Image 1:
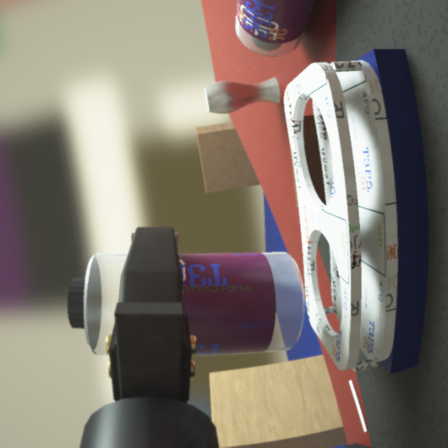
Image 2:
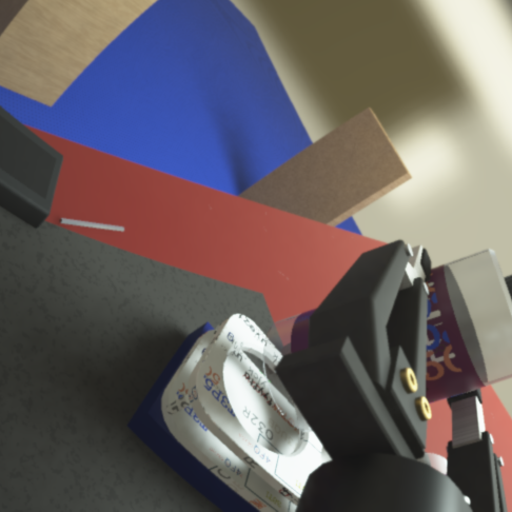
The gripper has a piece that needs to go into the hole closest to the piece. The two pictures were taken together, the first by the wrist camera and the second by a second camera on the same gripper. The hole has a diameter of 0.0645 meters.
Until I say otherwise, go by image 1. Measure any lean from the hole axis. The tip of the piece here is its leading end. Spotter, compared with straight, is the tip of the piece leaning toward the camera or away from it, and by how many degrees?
Away from the camera, 10°

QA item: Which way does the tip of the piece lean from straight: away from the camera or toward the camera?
The tip leans 10° away from the camera.

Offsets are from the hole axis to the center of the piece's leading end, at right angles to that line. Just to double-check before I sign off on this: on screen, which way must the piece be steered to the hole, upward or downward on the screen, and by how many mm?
Upward, 6.1 mm

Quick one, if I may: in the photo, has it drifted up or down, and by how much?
Down, 6.1 mm

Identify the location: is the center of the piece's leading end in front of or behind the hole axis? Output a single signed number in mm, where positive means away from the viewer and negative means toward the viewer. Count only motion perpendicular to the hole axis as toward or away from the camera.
-0.6

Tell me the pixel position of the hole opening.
(322,284)

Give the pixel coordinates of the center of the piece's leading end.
(286,301)

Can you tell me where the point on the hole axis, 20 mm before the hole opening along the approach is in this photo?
(291,290)

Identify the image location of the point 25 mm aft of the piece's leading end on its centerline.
(247,303)

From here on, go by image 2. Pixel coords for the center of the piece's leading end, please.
(295,376)

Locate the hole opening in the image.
(269,398)

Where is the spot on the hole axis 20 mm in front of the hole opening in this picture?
(296,383)

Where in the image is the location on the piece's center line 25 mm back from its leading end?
(337,364)

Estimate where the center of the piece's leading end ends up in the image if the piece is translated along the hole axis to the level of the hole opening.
(261,394)

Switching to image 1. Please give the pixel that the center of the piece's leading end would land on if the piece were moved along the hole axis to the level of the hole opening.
(324,294)

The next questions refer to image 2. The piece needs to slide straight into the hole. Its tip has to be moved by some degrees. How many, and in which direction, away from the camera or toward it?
2 degrees, toward the camera.

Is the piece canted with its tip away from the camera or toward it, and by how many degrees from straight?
Tip away from the camera, 2°
